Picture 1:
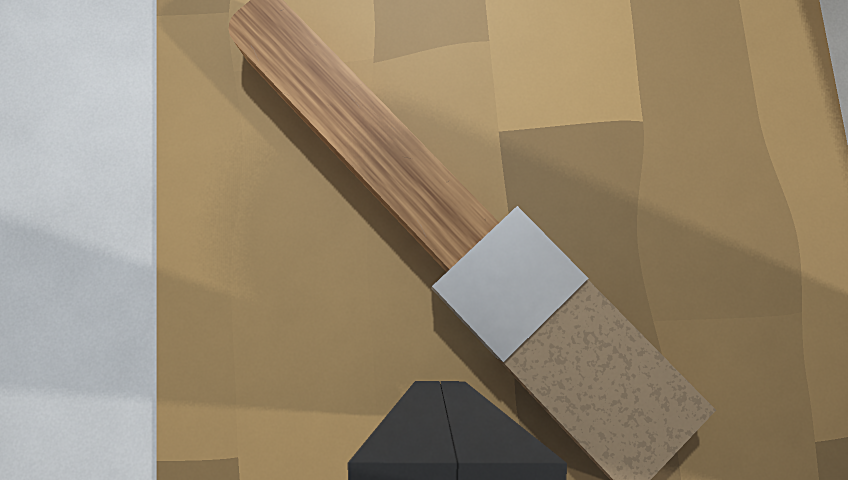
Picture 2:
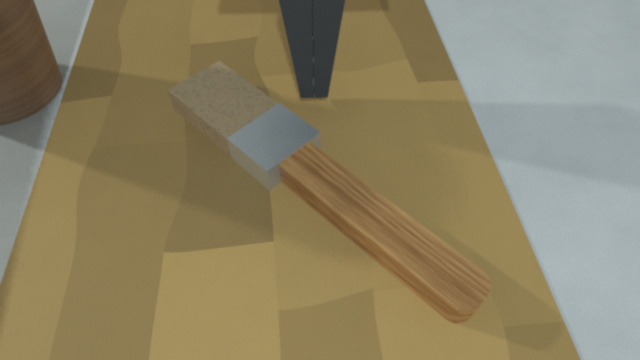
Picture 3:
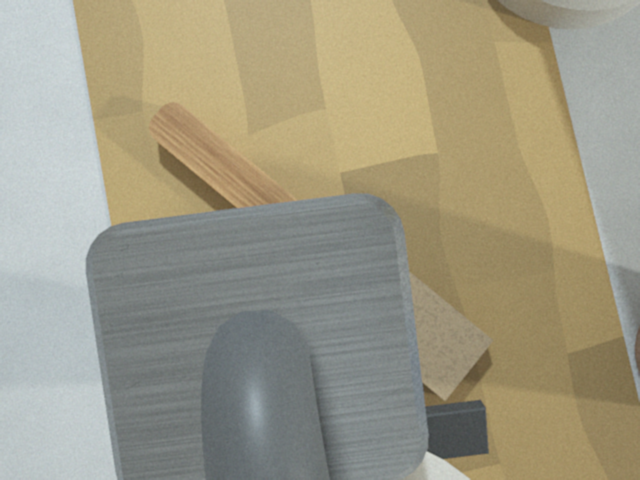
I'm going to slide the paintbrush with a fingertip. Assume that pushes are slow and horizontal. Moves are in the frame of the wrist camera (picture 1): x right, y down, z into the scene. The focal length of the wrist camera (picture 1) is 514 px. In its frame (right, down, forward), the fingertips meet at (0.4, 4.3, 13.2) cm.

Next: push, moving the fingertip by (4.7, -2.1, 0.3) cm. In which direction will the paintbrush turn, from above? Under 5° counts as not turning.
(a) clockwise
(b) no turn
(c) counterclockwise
c
